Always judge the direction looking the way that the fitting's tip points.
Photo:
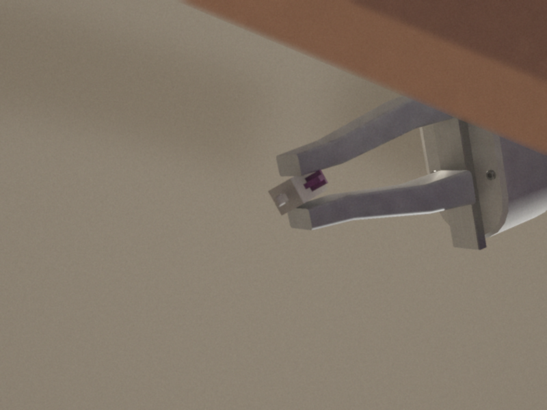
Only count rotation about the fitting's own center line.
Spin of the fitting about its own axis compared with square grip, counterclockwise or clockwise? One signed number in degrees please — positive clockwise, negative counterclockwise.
20
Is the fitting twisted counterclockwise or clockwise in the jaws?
clockwise
